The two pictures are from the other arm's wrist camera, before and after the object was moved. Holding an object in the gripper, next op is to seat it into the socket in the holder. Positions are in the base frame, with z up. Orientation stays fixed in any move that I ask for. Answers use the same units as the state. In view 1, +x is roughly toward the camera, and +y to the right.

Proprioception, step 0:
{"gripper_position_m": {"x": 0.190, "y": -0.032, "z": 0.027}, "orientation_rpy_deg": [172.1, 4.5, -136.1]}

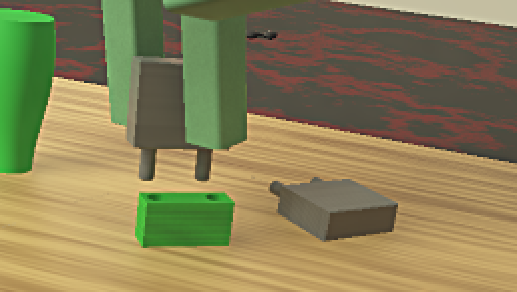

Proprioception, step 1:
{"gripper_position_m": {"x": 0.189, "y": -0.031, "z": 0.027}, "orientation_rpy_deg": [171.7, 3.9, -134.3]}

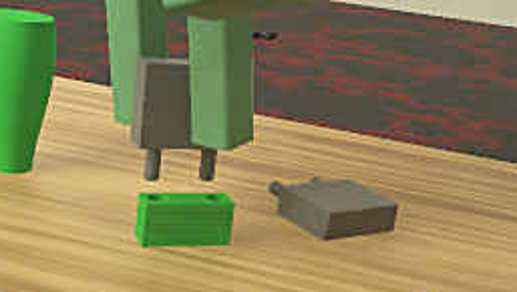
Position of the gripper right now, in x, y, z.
{"x": 0.189, "y": -0.031, "z": 0.027}
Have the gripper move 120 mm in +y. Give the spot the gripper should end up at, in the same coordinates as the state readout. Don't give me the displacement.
{"x": 0.189, "y": 0.089, "z": 0.027}
